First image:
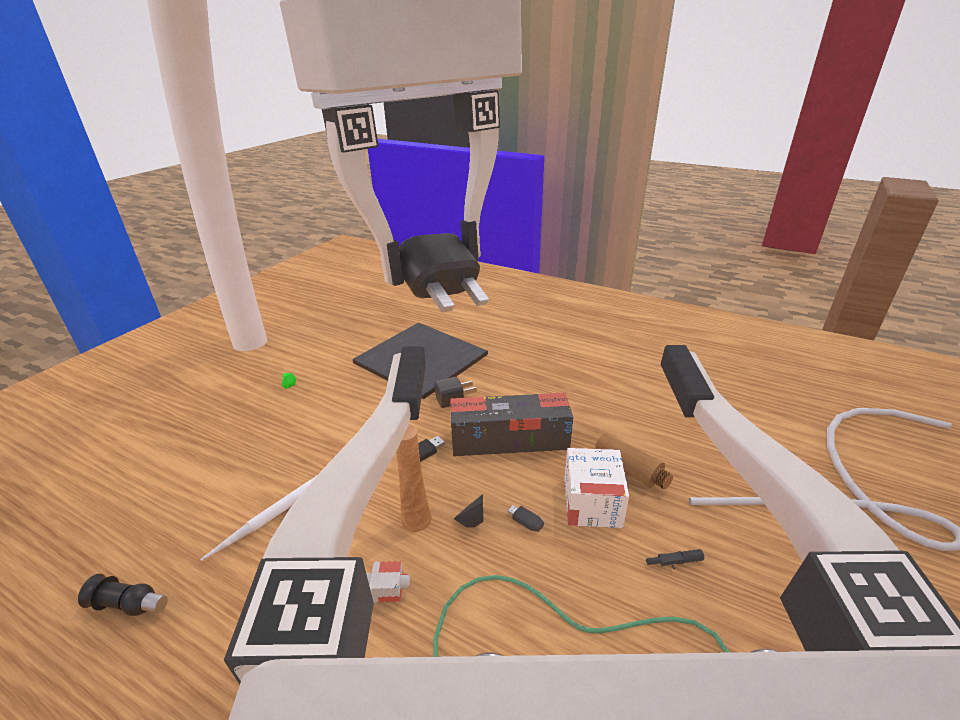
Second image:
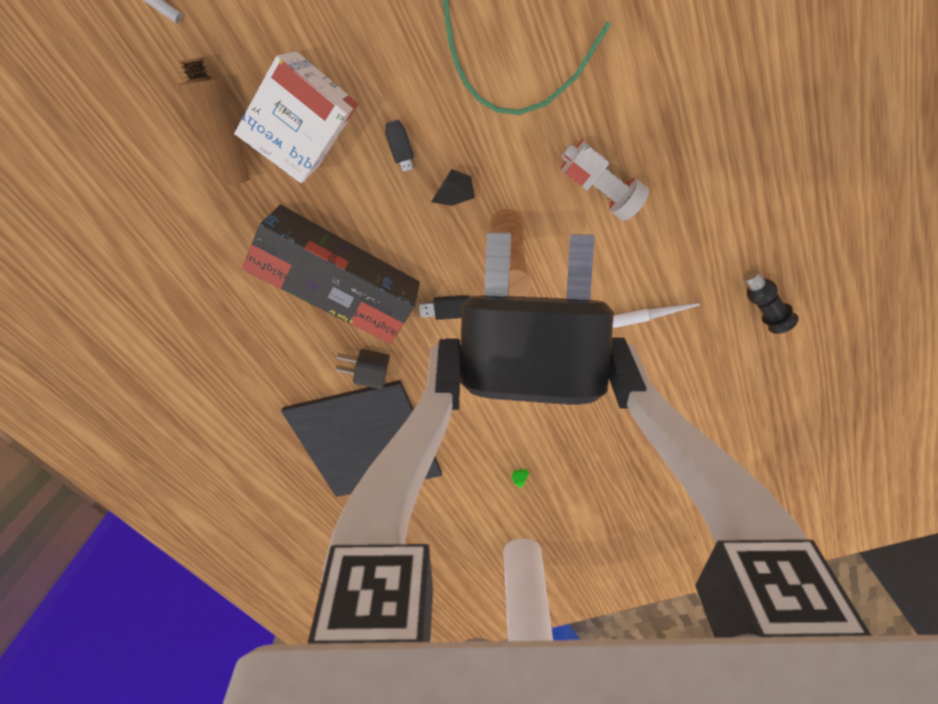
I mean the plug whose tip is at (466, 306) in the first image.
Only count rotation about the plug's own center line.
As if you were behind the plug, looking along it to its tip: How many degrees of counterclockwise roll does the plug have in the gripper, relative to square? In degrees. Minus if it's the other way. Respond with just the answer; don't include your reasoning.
10
